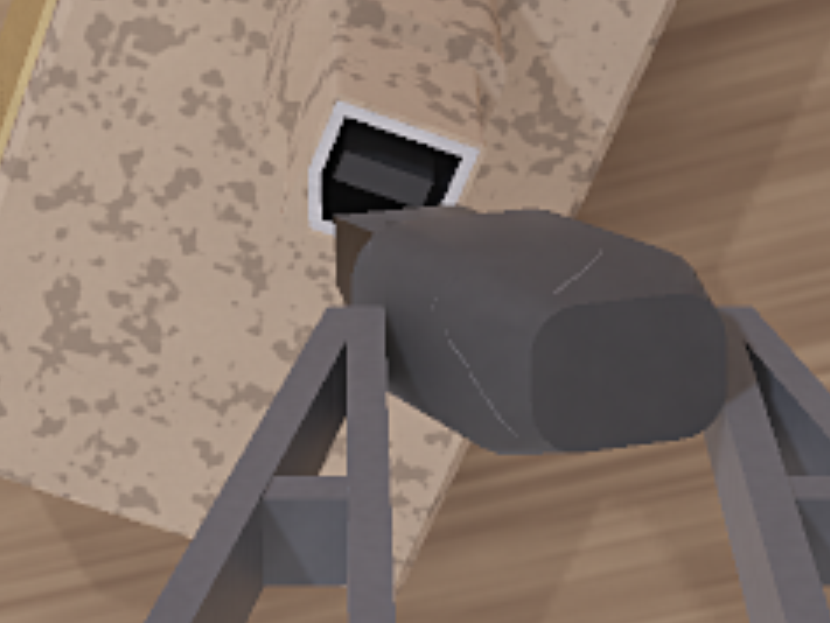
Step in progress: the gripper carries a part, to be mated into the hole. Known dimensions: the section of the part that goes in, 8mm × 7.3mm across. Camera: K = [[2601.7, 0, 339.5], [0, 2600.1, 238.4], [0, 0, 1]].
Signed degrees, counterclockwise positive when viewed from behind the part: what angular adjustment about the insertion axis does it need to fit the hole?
-21

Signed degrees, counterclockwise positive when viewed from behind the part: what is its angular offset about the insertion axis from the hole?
+21

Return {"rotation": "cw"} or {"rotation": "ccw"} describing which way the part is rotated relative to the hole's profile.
{"rotation": "ccw"}

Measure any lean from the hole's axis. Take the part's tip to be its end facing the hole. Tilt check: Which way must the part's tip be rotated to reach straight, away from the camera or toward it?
The tip must be rotated 18° toward the camera.

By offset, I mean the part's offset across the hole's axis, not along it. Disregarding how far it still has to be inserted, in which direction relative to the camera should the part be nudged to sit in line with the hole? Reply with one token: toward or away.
away

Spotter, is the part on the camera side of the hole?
Yes

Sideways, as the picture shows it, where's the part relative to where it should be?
Too far right

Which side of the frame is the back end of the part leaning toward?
Right

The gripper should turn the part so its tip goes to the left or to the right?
So the tip goes to the right.

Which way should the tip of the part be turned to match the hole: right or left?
Right
